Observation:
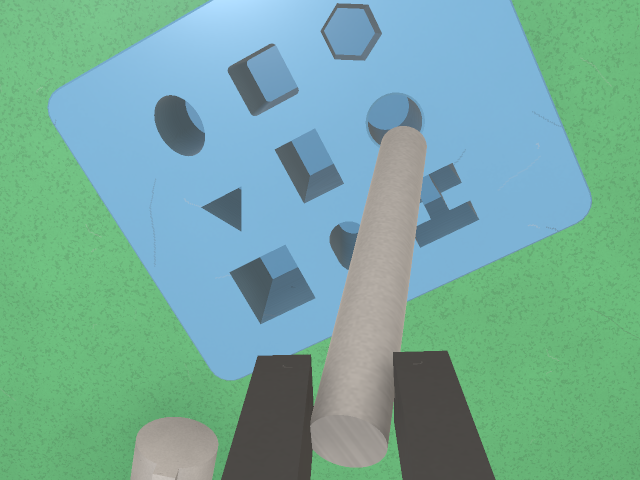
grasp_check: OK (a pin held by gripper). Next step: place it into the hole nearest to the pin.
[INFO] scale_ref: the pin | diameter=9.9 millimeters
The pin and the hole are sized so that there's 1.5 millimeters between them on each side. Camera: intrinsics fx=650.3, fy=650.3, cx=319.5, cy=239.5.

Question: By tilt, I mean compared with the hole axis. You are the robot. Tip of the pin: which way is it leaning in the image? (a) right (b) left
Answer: a
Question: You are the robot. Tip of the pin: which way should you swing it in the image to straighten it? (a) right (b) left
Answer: b
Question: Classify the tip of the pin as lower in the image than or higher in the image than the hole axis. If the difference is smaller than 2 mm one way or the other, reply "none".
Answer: Lower
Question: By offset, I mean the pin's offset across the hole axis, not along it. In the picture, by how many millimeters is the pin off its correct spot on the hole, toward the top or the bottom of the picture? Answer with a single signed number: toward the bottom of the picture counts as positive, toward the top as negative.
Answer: +3.1 mm
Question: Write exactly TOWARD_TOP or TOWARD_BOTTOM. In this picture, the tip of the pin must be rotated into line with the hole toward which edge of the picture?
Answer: TOWARD_BOTTOM
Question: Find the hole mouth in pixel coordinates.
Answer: (395, 122)
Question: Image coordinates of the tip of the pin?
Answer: (403, 146)
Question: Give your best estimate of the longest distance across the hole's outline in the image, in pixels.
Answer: 56 px
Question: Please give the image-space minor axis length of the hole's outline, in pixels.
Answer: 53 px
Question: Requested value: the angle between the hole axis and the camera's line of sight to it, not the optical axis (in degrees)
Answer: 9°
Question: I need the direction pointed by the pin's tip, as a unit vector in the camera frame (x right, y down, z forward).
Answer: [0.19, -0.58, 0.79]
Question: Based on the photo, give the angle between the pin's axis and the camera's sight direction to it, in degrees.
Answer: 28°
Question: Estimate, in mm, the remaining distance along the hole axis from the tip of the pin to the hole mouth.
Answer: Hard to tell when looking along the axis: probably 10 to 26 mm. A look from the side would help.
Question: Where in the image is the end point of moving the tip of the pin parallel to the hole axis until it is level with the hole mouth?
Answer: (397, 135)
